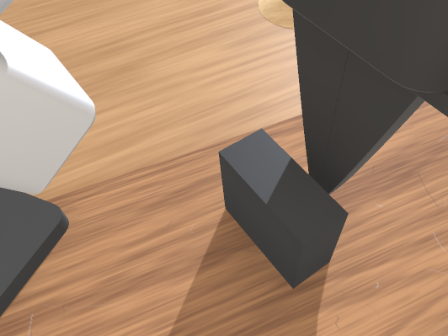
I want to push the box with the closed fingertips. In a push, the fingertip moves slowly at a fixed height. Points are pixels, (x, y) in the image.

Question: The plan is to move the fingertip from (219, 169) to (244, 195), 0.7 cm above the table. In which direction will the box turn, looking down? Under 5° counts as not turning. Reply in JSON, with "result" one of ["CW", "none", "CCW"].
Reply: {"result": "none"}
